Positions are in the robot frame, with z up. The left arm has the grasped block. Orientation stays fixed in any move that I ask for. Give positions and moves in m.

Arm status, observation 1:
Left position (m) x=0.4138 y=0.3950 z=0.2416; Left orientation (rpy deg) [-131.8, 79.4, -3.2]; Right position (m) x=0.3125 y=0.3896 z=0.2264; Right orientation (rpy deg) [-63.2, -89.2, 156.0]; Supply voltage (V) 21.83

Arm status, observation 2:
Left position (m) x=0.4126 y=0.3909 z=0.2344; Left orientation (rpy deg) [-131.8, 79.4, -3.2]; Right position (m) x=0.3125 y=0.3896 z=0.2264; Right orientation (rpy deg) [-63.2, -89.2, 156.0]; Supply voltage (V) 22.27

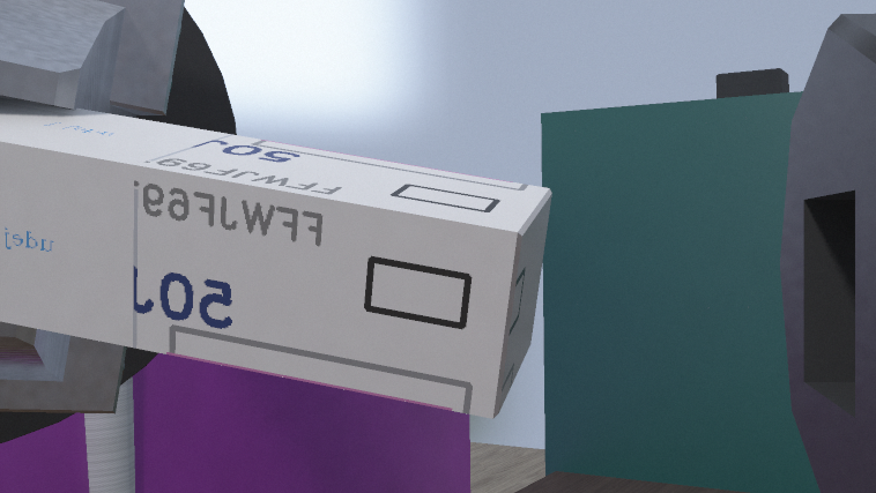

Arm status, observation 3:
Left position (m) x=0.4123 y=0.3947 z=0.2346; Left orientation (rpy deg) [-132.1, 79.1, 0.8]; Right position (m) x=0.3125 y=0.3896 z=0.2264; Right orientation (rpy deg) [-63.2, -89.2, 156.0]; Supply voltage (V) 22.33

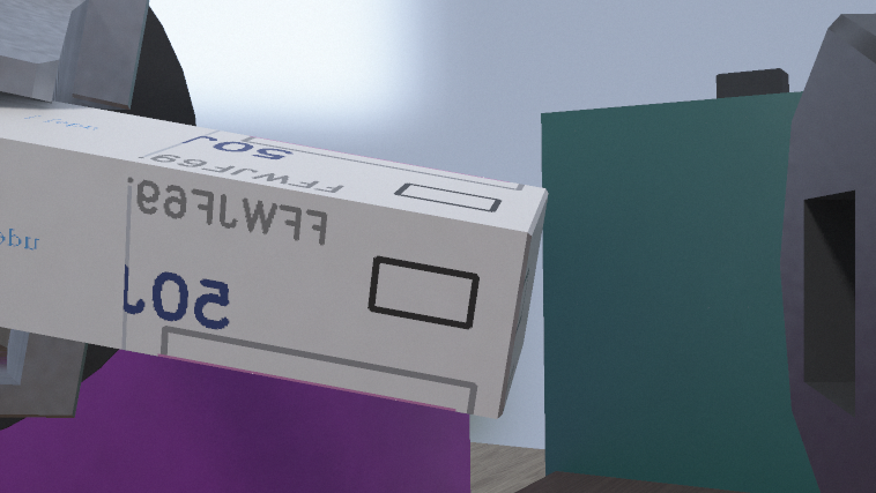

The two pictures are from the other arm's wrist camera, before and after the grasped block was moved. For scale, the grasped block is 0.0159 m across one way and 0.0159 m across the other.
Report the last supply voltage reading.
22.33 V
